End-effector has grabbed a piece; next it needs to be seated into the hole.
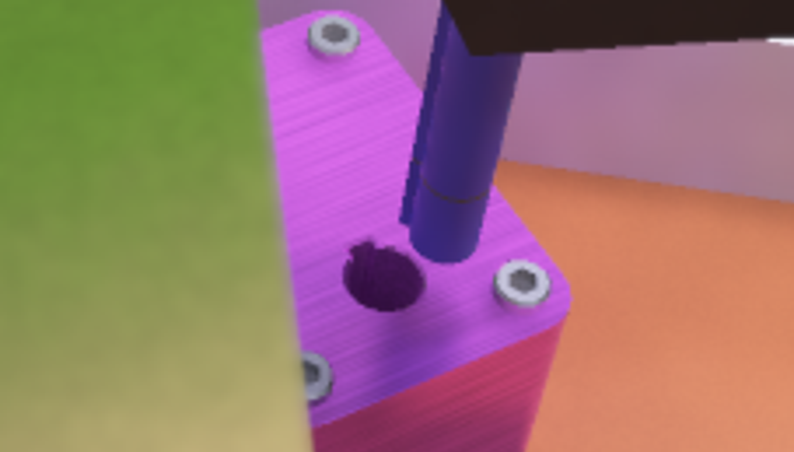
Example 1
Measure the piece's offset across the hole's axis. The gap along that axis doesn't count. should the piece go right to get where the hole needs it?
no
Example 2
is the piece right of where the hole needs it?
yes
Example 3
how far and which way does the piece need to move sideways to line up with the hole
5.3 mm left
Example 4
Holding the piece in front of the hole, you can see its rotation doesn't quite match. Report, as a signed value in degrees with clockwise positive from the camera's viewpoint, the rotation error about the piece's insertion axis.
-31 degrees
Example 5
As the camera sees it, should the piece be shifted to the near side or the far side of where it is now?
the near side
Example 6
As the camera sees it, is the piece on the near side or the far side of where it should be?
the far side
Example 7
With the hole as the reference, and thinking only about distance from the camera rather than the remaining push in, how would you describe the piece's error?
Further from the camera than the target
